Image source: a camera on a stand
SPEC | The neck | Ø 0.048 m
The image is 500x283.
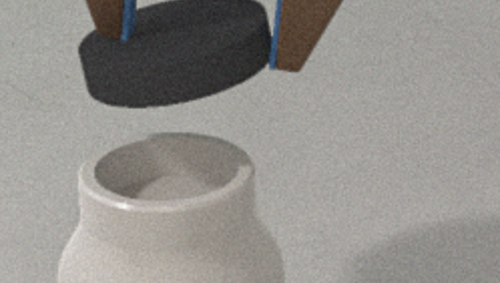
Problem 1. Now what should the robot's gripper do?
Tilt the held cap's upper end 10° right and 3° toward the camera, pivoting on its bottom. Move the held cap 5.0 mm left and 18.0 mm toward the camera. Then push it straight on.
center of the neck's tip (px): (166, 168)
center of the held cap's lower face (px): (181, 68)
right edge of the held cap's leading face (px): (274, 49)
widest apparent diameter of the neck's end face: 170 px
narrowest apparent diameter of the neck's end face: 74 px
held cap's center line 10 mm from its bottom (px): (173, 35)
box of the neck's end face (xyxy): [81, 132, 251, 206]
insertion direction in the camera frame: [0.00, 0.92, 0.39]
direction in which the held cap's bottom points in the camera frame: [0.18, 0.92, 0.36]
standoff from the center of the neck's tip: 21.5 mm
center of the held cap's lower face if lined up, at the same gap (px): (163, 95)
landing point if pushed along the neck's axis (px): (184, 139)
